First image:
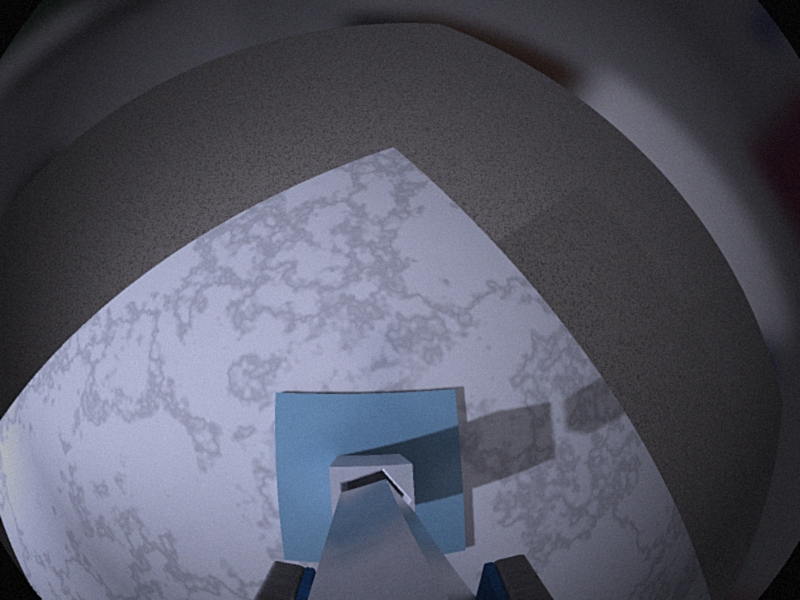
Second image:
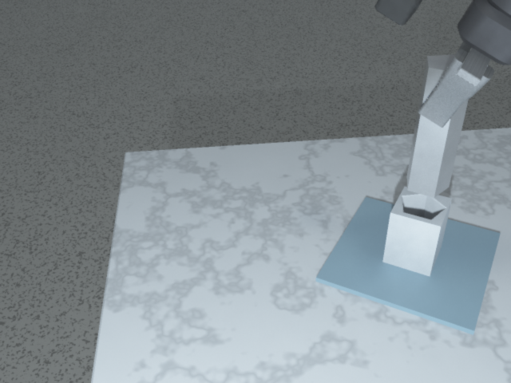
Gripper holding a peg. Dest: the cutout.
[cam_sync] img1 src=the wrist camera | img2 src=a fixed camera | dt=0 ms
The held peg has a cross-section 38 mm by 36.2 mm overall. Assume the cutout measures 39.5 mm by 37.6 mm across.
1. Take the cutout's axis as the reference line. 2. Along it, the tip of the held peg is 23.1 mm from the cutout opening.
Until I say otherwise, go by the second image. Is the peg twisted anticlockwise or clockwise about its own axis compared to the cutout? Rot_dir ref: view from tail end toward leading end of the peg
clockwise
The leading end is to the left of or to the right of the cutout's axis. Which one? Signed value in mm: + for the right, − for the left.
0
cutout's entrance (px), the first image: (373, 502)
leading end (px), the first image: (374, 514)
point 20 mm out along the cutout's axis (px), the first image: (374, 512)
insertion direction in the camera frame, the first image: [-0.13, 0.41, 0.90]
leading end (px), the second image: (425, 184)
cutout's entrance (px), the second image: (421, 205)
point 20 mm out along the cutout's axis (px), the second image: (425, 187)
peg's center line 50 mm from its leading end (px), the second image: (435, 135)
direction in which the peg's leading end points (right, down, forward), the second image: [0.01, 0.82, 0.57]
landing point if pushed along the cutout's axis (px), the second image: (421, 205)
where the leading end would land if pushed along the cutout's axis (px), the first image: (372, 502)
